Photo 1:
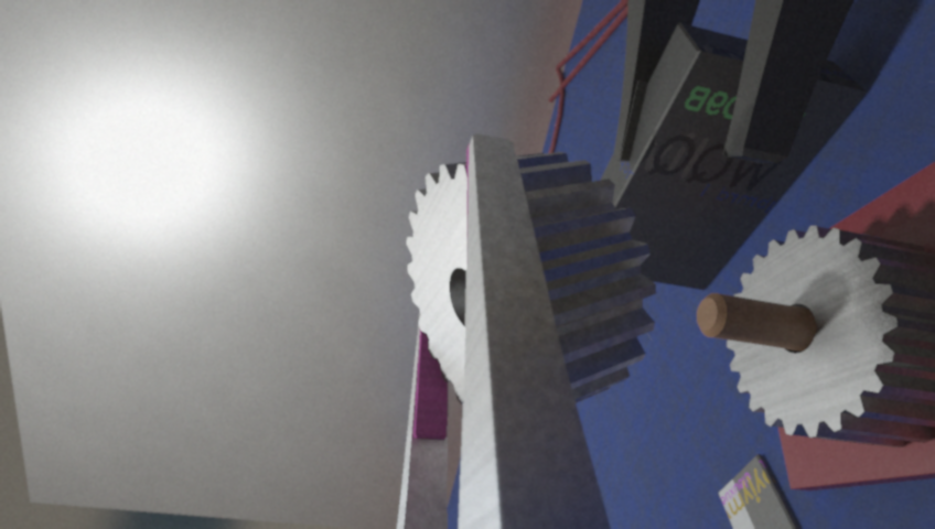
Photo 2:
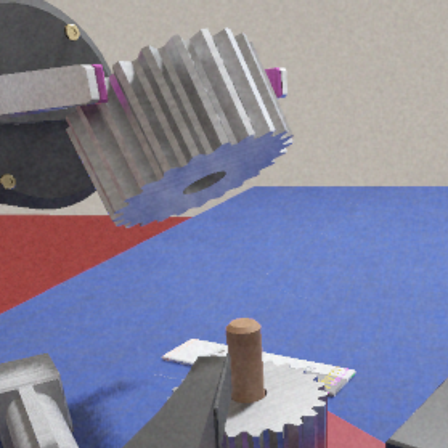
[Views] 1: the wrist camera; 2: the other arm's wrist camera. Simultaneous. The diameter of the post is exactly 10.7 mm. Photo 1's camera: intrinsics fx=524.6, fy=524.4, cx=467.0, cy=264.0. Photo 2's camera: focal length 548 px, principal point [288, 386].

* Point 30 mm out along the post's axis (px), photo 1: [588, 295]
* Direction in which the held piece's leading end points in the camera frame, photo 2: [0.43, 0.89, 0.16]
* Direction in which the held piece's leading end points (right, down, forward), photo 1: [0.85, -0.20, 0.48]

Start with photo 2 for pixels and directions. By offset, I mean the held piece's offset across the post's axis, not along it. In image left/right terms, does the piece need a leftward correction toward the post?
No
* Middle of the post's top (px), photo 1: [706, 314]
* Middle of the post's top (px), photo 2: [242, 322]

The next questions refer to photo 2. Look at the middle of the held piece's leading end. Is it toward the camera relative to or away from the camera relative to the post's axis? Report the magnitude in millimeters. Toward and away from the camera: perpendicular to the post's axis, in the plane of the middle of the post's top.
Toward, 4.0 mm
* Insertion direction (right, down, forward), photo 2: [0.03, 0.89, 0.46]
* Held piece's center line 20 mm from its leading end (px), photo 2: [169, 108]
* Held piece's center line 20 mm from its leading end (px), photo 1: [479, 294]
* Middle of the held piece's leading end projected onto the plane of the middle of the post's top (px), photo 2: [218, 329]
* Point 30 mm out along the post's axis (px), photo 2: [235, 220]
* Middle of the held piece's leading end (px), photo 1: [558, 273]

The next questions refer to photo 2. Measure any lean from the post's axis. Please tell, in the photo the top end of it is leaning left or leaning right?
left

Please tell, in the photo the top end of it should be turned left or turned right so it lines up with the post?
right
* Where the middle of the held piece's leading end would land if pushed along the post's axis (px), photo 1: [729, 301]

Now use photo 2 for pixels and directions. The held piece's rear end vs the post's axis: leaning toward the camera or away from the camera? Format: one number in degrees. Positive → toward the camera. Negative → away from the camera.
-20

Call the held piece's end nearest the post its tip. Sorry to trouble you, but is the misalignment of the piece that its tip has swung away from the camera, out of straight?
No
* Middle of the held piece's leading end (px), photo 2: [204, 183]

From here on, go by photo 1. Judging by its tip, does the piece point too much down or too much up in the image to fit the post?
up

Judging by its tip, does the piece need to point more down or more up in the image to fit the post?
down
